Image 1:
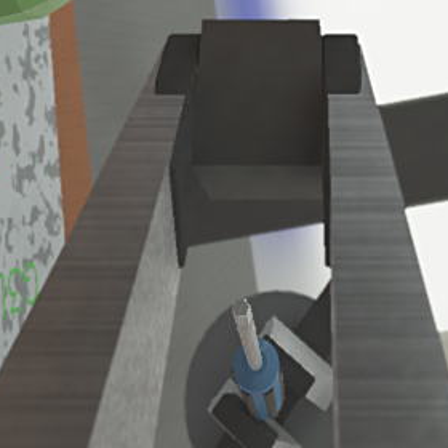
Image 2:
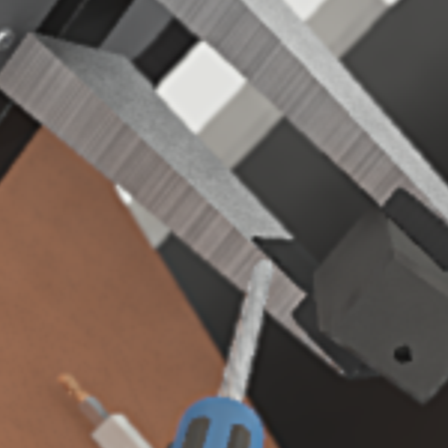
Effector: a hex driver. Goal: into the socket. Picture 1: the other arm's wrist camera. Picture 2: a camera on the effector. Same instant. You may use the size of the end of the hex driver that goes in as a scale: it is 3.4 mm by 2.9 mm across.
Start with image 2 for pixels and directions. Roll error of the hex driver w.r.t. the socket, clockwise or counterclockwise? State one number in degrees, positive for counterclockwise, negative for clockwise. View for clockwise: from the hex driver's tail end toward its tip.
20
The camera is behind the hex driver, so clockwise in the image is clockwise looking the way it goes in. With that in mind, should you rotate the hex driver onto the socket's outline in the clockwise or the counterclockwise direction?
Rotate it in the clockwise direction.
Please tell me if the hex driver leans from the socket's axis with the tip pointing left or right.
right
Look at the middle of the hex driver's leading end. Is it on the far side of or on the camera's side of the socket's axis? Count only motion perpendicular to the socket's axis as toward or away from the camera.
camera's side
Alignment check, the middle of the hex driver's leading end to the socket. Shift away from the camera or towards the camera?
away
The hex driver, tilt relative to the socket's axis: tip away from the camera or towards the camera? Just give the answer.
away
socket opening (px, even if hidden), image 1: x=246, y=122
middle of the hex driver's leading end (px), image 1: x=241, y=307
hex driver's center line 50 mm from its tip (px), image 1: x=252, y=353
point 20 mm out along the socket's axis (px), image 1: x=253, y=147
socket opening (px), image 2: x=403, y=354
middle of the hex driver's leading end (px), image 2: x=263, y=267
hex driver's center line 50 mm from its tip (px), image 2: x=234, y=384
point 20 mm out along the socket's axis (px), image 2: x=415, y=405
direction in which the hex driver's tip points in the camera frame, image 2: [0.12, -0.35, 0.93]
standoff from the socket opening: 5.6 mm
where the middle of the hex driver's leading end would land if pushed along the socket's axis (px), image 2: x=263, y=255
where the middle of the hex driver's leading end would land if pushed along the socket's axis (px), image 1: x=238, y=305
